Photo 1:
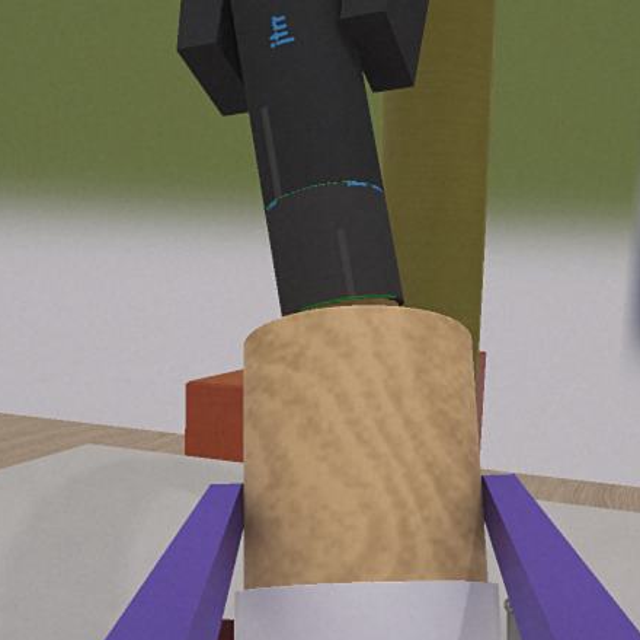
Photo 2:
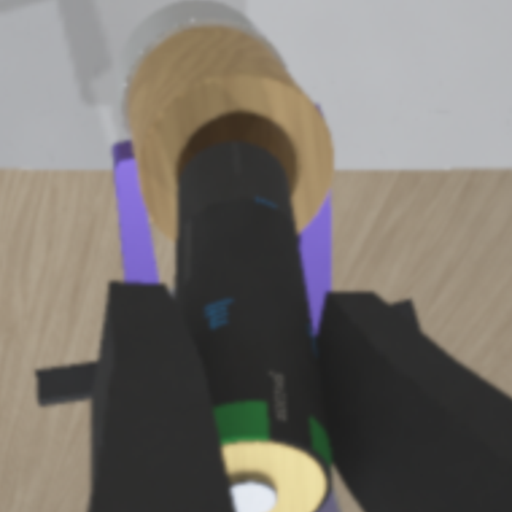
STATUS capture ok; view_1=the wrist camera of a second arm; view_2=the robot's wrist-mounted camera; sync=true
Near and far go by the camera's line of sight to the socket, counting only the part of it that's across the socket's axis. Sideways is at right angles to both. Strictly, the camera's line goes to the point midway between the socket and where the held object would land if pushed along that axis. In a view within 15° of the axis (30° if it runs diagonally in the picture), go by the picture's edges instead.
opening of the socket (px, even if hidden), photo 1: (357, 344)
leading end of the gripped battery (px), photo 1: (344, 315)
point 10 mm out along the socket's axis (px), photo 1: (355, 288)
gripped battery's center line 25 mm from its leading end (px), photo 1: (320, 176)
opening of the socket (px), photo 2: (238, 171)
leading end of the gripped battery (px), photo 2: (233, 190)
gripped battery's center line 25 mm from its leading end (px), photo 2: (239, 271)
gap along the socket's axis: 4.8 mm
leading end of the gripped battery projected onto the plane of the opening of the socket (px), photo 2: (229, 180)
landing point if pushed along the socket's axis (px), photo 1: (344, 342)
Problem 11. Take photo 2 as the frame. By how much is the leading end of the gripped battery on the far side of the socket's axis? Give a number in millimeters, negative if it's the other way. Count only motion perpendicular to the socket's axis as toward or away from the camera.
+0.8
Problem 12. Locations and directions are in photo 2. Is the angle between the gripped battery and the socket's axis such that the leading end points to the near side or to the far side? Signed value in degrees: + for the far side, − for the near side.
-5
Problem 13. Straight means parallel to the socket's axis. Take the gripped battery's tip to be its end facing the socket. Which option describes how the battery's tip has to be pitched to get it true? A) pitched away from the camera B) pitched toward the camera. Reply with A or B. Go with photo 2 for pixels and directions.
A
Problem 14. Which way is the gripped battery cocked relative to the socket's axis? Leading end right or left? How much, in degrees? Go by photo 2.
9° right
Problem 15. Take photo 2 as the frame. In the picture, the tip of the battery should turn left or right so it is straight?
left
